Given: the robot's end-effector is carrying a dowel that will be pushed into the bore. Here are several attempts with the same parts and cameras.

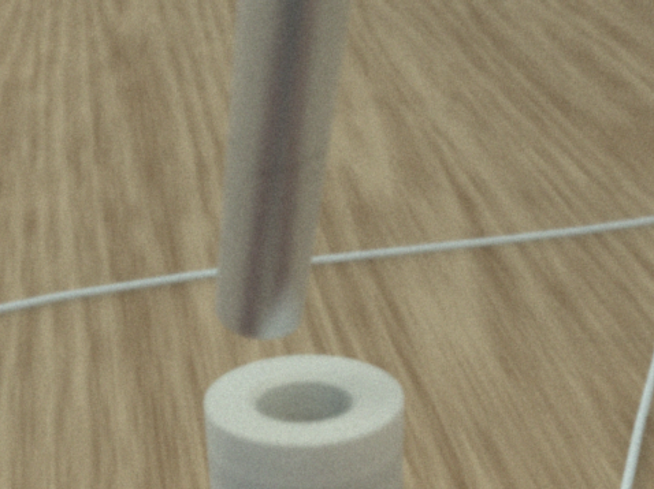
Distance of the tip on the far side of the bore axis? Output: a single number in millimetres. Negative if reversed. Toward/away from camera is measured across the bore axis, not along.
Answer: -0.1
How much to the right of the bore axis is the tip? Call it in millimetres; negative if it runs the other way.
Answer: -3.3
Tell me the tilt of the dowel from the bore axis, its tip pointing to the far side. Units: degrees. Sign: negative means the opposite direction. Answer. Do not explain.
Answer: 19

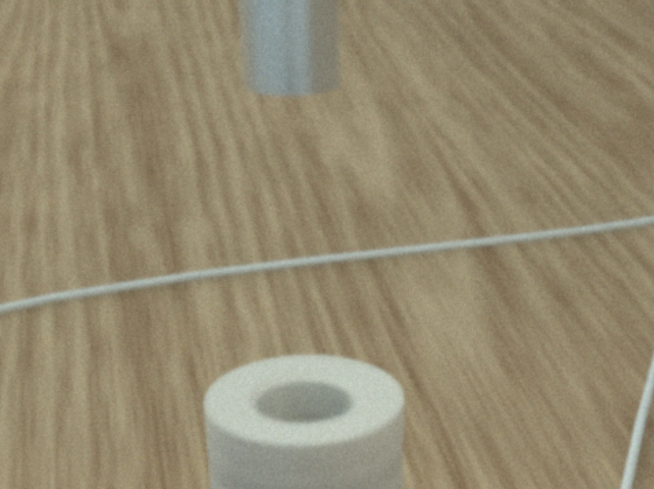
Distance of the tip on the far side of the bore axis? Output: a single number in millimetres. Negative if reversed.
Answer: 0.0
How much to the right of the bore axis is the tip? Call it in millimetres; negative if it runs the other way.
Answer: -0.2
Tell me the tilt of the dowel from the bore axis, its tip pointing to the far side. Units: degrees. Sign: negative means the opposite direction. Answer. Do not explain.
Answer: 0

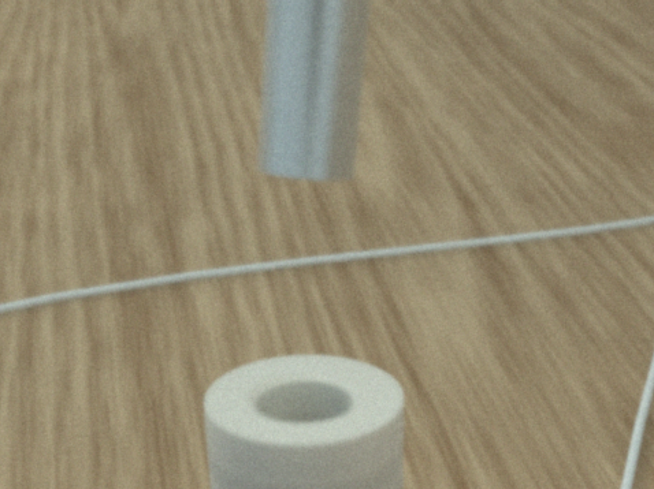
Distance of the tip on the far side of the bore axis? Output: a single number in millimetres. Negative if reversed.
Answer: -3.6
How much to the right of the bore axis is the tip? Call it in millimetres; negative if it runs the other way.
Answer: 0.6
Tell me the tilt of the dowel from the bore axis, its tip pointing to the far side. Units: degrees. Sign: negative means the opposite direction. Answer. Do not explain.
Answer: -9

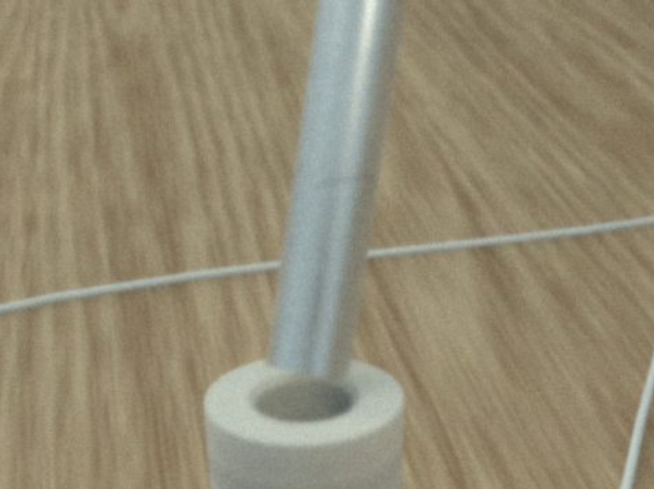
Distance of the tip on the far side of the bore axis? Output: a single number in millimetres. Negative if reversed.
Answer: 1.7
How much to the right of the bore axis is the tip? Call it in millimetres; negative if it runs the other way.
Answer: 0.3
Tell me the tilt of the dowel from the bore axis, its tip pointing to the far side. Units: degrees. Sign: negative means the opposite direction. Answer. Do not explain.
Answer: -22

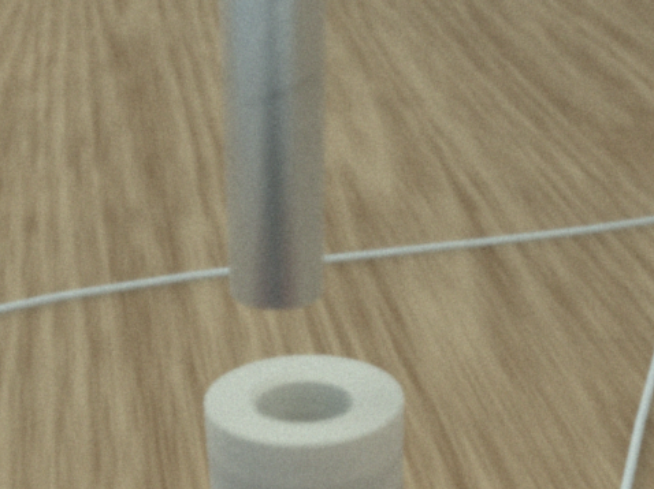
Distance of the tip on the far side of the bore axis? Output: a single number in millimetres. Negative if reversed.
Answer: -3.6
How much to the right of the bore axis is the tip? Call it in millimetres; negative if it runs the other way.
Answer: -1.8
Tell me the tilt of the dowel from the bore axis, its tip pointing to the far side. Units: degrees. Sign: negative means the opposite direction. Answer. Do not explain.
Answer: 3

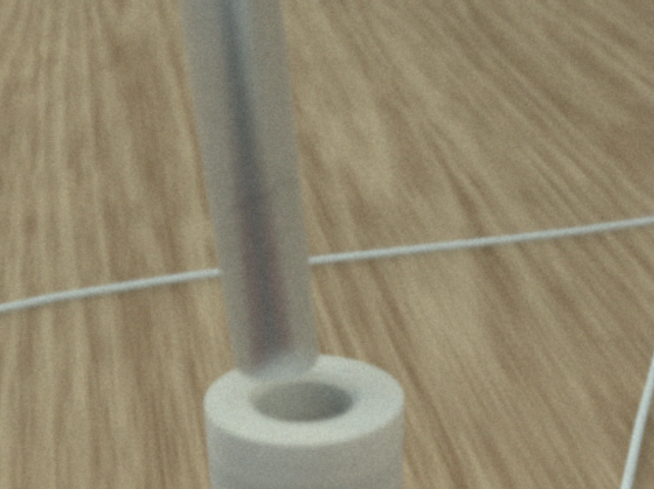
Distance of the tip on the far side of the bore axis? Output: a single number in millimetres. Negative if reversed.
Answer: 1.4
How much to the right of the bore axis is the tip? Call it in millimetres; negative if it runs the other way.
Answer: -2.2
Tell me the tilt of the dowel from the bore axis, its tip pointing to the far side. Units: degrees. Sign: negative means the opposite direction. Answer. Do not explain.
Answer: 7

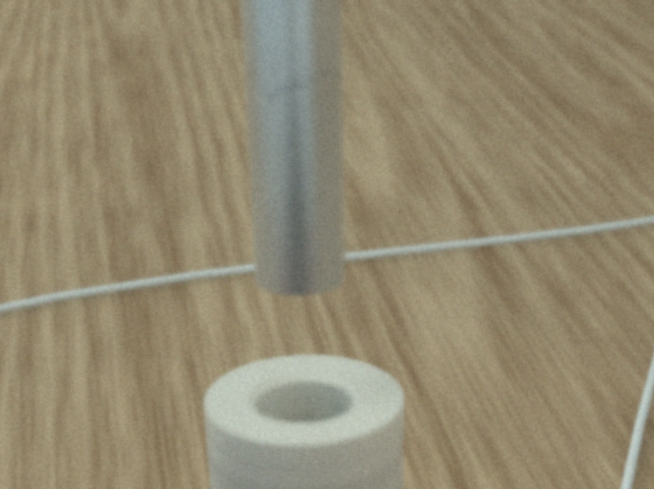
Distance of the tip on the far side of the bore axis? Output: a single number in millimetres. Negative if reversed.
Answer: 0.0
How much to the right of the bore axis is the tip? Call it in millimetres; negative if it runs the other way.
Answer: 0.0
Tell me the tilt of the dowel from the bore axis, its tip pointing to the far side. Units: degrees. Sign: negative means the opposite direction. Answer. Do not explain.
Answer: 0

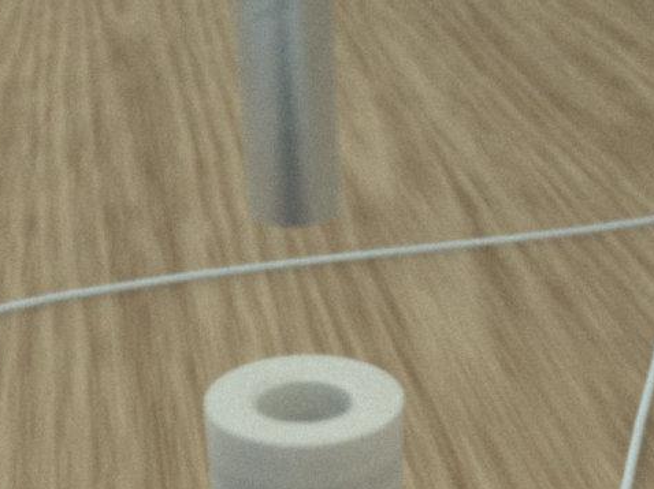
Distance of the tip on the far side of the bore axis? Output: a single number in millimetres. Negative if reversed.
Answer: -0.1
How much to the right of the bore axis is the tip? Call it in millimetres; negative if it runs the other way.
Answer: -0.2
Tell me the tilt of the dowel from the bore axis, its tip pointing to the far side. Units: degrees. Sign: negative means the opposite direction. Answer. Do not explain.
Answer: 4
